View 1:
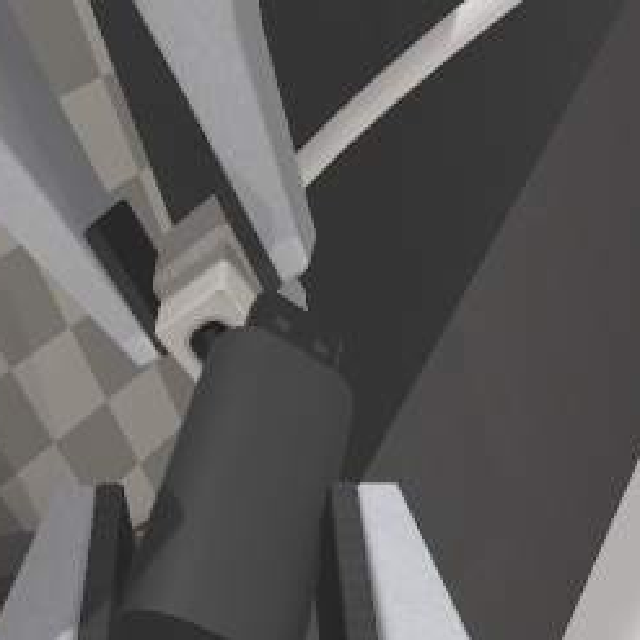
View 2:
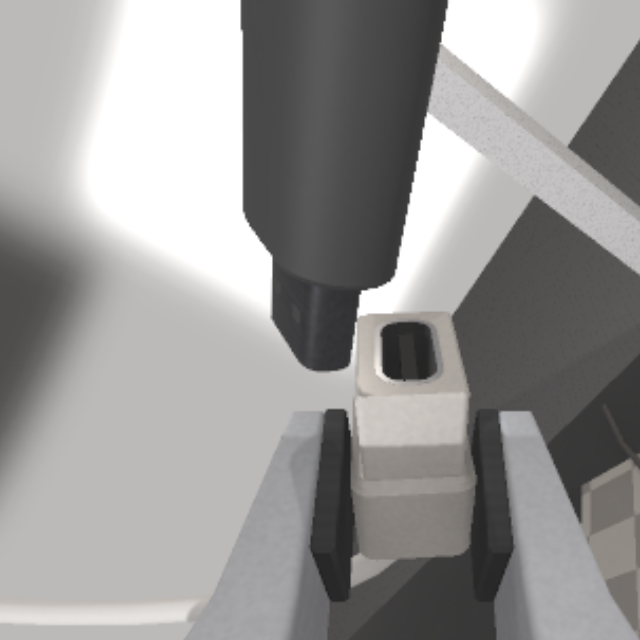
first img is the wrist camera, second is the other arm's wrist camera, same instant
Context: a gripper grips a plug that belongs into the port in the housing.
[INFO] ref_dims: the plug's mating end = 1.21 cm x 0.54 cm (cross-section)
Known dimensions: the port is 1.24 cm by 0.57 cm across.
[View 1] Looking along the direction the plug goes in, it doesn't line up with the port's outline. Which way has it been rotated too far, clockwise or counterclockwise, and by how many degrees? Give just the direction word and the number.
counterclockwise 25

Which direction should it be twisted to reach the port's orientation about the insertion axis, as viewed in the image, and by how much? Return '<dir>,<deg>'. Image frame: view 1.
clockwise,25

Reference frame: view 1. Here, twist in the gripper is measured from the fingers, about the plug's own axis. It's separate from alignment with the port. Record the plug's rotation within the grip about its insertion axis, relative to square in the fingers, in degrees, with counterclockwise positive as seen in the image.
-27°

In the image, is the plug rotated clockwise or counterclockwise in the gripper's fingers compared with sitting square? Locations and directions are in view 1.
clockwise

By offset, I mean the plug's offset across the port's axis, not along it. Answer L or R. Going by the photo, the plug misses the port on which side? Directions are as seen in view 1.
R

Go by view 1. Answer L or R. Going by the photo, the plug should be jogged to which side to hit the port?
L

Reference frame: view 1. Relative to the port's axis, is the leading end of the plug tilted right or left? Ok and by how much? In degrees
Right, 11°

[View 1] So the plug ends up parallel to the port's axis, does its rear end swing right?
Yes

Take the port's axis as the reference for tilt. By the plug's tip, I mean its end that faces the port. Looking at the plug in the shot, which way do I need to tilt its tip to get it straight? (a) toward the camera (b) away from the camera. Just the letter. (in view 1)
b

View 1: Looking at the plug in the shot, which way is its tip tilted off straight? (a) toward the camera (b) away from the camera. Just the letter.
a

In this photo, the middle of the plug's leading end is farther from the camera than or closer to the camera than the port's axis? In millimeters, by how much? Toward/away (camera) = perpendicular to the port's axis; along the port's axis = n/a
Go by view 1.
Closer, 6 mm

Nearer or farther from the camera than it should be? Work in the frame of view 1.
nearer

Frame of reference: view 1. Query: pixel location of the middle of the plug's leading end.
[296, 326]

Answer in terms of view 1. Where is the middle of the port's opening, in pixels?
[229, 363]

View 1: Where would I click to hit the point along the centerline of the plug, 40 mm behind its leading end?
[216, 611]

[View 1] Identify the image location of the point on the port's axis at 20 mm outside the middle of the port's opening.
[221, 468]

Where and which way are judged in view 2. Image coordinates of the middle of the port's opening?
[407, 349]

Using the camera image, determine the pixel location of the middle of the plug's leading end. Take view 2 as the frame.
[309, 340]

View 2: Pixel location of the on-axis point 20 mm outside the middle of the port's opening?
[402, 119]

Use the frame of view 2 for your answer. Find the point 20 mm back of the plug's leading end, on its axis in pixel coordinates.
[329, 105]

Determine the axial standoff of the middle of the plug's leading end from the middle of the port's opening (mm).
2 mm

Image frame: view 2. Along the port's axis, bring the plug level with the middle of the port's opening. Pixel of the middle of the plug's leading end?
[311, 353]

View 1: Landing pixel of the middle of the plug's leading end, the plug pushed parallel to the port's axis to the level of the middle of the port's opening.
[296, 319]

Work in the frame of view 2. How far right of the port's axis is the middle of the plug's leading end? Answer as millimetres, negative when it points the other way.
-10

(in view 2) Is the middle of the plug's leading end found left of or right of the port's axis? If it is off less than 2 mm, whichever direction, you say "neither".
Left
